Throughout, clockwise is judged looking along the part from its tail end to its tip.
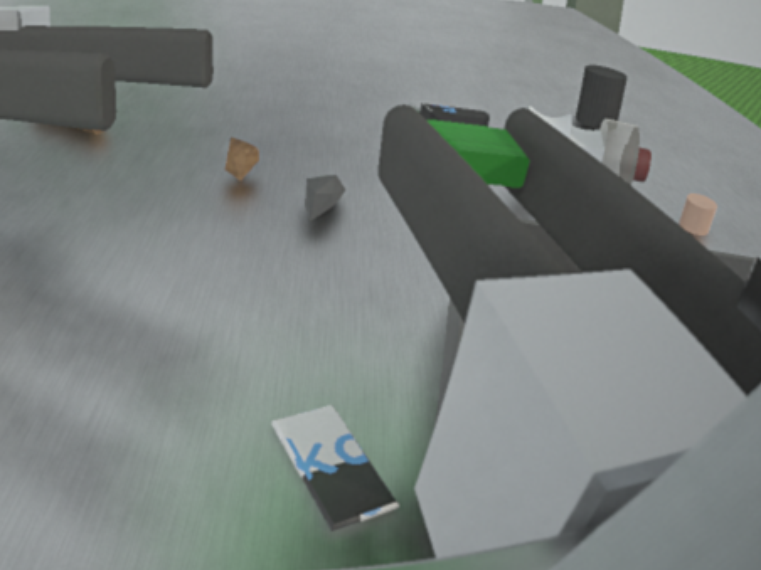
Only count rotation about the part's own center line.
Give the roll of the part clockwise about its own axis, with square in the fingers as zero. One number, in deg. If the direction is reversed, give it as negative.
+5.1
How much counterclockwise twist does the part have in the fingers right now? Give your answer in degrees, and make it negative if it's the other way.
-5.1
